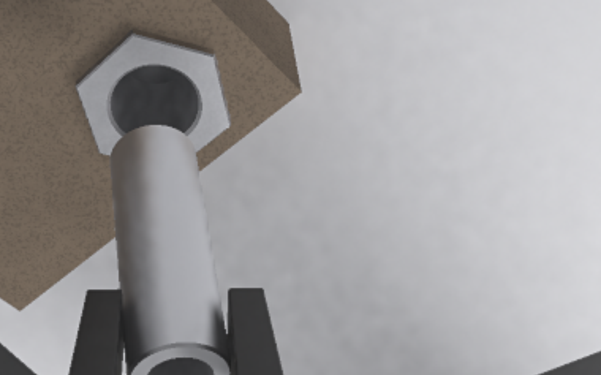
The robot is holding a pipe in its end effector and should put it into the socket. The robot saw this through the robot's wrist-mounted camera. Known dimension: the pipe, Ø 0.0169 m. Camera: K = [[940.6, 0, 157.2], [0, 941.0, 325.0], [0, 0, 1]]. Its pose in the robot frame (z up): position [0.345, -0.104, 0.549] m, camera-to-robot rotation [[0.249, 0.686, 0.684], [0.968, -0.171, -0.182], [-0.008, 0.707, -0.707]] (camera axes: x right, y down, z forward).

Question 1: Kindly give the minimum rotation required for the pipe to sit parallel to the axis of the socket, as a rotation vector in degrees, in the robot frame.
[4, -6, 0]
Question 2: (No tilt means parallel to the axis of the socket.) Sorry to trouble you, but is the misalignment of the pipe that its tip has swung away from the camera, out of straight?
No
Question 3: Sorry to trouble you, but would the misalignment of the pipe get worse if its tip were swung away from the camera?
No
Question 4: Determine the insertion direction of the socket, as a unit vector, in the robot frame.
[0.00, 0.00, -1.00]
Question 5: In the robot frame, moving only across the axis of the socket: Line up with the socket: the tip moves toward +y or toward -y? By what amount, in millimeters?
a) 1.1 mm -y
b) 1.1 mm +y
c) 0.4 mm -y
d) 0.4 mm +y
a
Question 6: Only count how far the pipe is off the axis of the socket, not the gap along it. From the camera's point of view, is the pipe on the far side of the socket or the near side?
The near side
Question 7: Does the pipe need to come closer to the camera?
No.
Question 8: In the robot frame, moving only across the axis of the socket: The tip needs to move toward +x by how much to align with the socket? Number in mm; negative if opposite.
4.2
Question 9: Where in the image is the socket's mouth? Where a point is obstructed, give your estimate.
(154, 107)
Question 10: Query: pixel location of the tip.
(153, 160)
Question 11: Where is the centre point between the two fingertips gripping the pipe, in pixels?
(175, 315)
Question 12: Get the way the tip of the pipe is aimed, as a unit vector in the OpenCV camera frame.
[-0.08, -0.76, 0.64]
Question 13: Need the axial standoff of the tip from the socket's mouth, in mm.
25.8 mm
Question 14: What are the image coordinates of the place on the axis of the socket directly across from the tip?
(153, 178)
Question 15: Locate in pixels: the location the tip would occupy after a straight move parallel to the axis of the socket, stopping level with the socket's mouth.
(154, 89)
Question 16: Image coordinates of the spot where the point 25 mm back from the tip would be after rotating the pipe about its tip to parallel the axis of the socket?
(151, 243)
